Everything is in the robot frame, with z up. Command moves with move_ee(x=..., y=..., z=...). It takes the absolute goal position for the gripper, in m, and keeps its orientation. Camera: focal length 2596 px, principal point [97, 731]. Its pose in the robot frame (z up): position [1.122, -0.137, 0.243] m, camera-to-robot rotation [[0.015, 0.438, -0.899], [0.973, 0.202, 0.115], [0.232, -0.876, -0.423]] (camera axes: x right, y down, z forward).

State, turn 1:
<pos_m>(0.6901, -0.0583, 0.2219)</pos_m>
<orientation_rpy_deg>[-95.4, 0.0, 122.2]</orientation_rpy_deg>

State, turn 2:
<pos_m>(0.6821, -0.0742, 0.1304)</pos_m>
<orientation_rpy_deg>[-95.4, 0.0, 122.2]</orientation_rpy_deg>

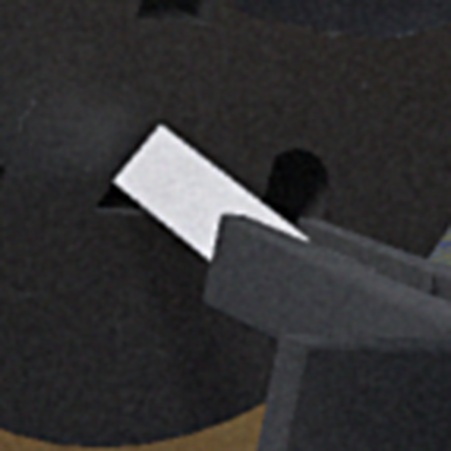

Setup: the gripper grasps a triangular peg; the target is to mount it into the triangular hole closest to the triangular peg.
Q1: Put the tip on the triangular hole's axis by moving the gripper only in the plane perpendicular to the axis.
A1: move_ee(x=0.6822, y=-0.0744, z=0.1247)
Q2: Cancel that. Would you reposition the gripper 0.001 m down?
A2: move_ee(x=0.6821, y=-0.0742, z=0.1294)
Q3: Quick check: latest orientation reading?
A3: [-95.4, 0.0, 122.2]
